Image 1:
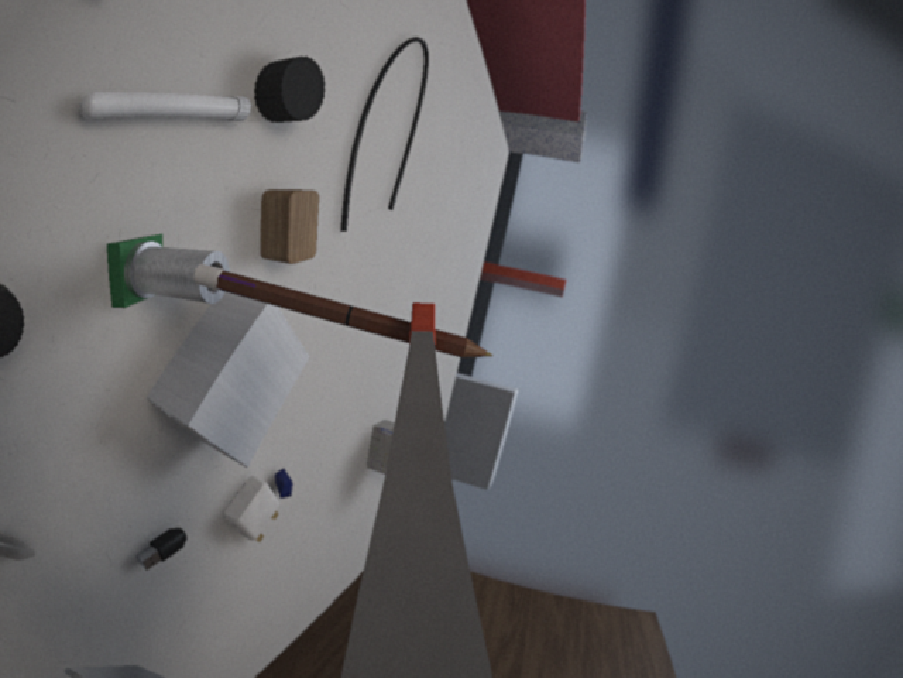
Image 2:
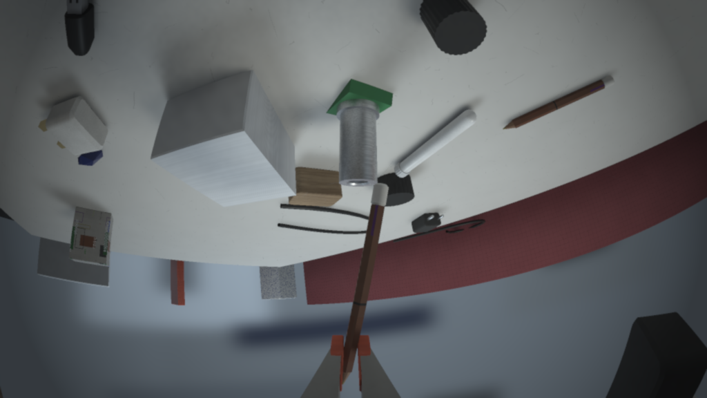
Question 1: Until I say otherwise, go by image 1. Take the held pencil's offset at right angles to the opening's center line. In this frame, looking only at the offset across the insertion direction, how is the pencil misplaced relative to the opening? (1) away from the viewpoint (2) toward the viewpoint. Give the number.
2

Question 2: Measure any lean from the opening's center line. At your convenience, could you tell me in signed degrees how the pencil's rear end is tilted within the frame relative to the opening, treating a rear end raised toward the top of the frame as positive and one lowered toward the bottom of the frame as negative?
-7°

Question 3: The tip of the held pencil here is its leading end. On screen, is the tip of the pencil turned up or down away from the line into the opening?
up

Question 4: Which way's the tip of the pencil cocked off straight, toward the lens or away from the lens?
Toward

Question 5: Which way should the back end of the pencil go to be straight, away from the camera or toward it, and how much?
Toward the camera, 8 degrees.

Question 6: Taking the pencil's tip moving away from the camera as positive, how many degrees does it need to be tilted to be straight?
8°
